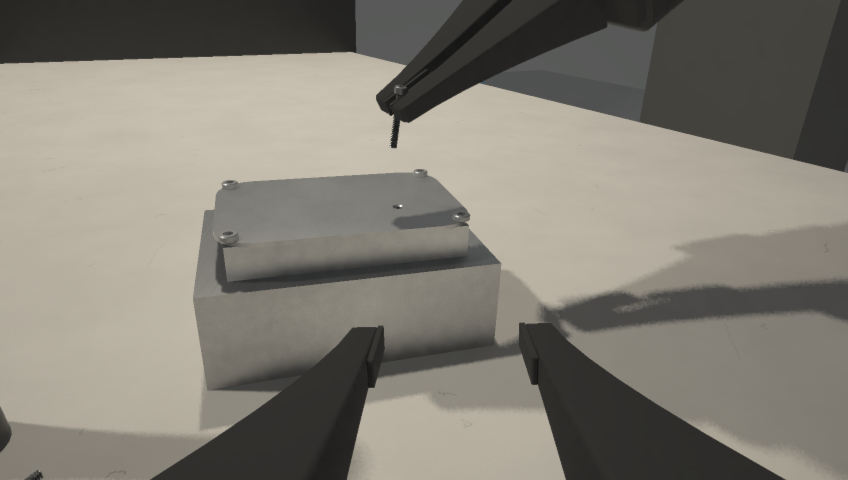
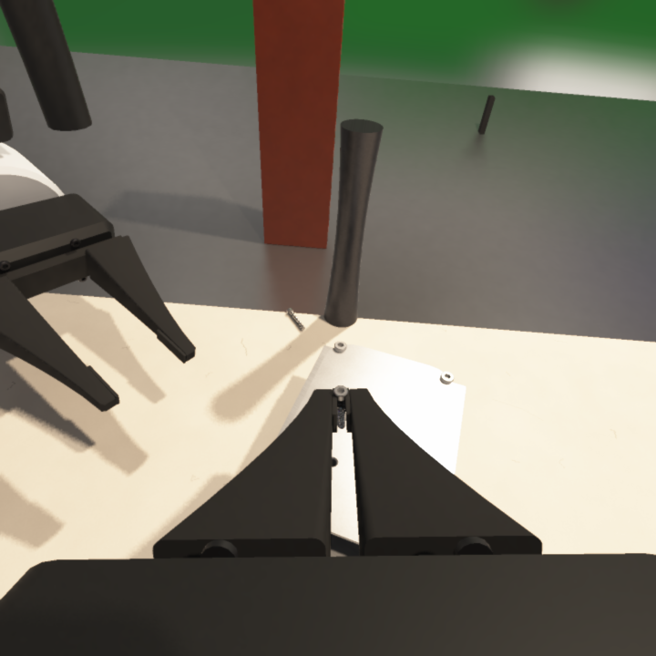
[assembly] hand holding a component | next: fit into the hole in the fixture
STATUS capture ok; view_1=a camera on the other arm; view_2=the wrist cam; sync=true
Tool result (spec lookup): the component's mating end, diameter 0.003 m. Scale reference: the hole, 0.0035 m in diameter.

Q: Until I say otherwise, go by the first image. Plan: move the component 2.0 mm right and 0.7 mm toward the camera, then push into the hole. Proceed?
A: Not yet. Swing the component's rear end 7 degrees left and 2 degrees away from the camera, pivoting on its lower end. Then make that move, and slide it straight in.

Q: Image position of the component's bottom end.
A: [393, 147]

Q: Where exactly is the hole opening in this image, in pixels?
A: [397, 206]

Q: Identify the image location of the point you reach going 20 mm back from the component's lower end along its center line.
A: [400, 95]

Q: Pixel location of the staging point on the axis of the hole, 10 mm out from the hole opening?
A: [398, 182]

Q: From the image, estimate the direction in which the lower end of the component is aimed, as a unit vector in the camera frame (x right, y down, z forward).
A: [-0.16, 0.89, 0.43]

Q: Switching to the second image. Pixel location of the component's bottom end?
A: [341, 425]

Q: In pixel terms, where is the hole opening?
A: [332, 461]

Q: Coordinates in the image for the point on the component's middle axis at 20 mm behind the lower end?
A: [340, 395]

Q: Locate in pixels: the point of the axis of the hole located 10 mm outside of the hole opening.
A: [334, 448]

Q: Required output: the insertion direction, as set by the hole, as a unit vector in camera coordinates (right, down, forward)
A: [-0.06, 0.73, 0.68]

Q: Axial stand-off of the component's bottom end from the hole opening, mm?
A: 23.9 mm

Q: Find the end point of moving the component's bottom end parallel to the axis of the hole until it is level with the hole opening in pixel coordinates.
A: [336, 459]

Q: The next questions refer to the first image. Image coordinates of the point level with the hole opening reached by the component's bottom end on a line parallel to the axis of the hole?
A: [392, 206]
